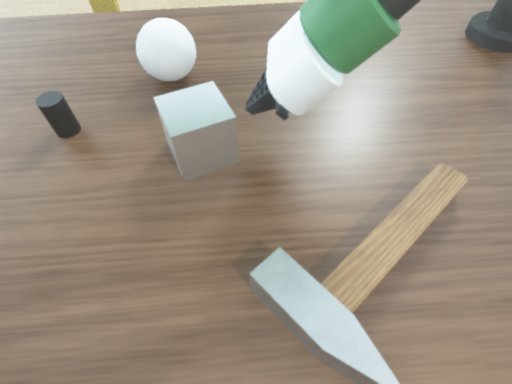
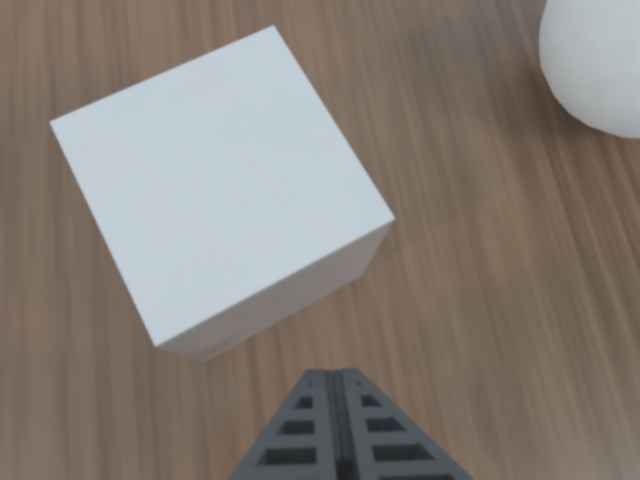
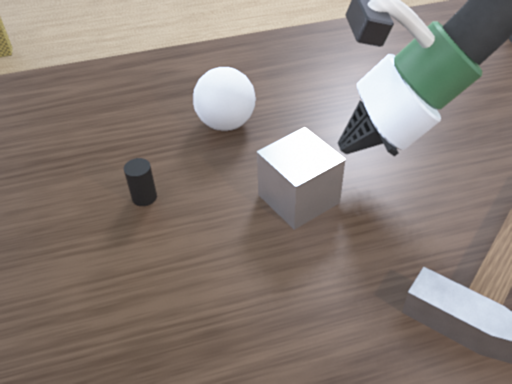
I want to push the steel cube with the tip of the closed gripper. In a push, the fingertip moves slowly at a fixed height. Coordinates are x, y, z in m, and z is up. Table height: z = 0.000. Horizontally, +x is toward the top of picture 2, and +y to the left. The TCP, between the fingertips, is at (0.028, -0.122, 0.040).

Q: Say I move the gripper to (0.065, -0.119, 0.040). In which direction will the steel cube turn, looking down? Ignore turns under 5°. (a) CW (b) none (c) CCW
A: c
